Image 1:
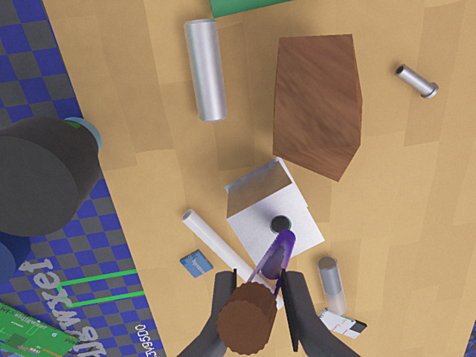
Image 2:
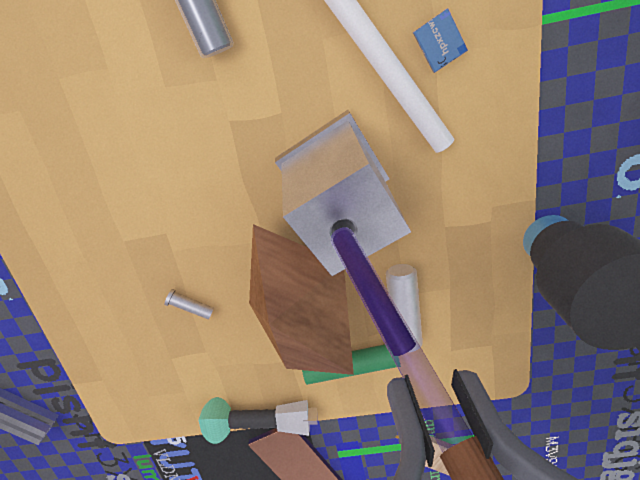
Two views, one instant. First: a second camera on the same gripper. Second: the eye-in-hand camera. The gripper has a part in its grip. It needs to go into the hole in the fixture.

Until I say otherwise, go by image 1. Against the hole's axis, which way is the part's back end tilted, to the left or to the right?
Left

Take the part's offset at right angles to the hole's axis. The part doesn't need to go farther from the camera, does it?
No, it doesn't.

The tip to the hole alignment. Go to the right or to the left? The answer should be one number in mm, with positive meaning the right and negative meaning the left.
-0.9

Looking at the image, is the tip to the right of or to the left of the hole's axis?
Right

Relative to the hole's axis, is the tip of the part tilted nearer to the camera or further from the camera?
Further

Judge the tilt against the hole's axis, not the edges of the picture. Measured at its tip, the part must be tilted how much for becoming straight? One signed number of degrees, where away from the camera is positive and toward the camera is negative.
-19°
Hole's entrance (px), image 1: [280, 225]
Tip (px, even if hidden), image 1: [286, 238]
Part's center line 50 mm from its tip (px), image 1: [272, 267]
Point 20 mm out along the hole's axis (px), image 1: [286, 243]
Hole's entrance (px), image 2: [343, 230]
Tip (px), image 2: [340, 235]
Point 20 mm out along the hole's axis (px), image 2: [350, 259]
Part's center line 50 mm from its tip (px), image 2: [402, 345]
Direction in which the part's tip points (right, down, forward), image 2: [-0.36, -0.70, 0.62]
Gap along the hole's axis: 8.2 mm
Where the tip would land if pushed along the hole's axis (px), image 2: [338, 224]
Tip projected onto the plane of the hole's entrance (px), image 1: [284, 230]

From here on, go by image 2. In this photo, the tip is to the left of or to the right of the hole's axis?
Left

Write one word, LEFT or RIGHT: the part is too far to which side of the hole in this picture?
LEFT
